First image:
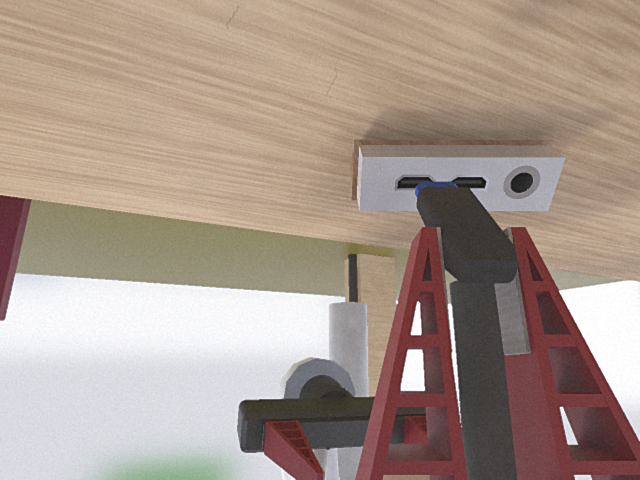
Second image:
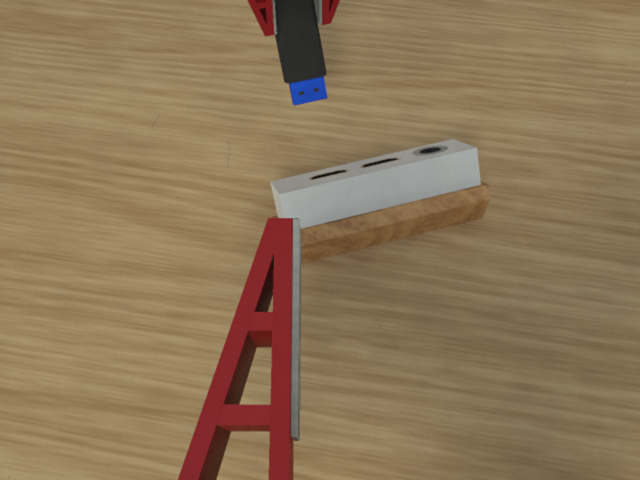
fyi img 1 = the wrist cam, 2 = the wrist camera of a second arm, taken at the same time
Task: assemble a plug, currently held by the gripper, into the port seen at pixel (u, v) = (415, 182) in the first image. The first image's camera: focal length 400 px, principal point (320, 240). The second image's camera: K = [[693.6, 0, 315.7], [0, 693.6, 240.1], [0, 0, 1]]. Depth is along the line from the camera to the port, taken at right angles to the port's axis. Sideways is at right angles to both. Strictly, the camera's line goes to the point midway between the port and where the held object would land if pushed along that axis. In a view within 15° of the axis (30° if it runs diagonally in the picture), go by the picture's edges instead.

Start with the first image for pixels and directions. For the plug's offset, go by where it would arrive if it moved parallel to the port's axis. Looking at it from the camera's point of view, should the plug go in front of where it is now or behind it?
behind
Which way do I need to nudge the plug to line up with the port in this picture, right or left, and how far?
Left, 5.7 mm
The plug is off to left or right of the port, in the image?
Right
